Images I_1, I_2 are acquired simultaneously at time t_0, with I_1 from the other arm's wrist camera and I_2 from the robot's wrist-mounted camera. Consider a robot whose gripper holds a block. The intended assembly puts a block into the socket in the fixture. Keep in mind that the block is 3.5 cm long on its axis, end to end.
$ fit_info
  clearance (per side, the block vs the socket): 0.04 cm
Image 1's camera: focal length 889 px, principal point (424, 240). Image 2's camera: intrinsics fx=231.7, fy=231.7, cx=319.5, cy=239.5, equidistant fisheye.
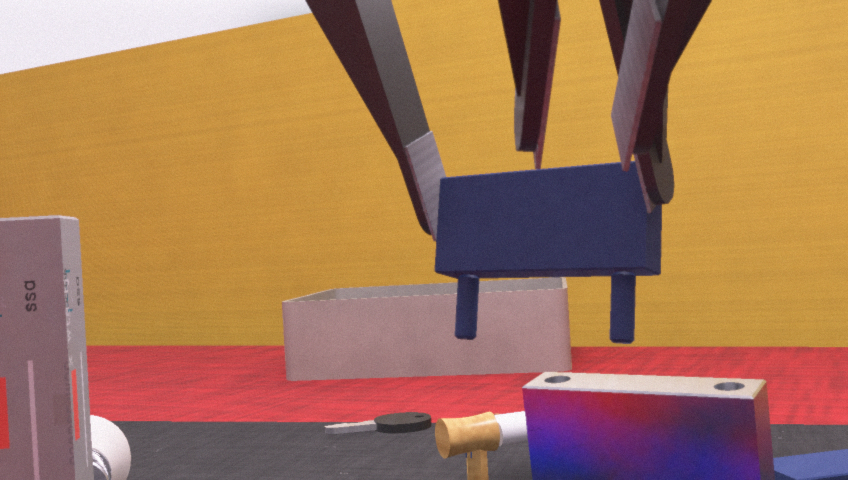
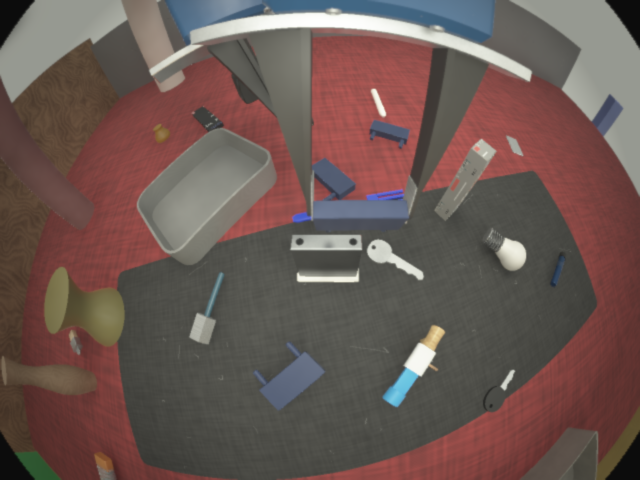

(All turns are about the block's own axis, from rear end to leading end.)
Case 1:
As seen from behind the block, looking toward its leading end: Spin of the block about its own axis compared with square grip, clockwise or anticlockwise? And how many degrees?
anticlockwise, 1°
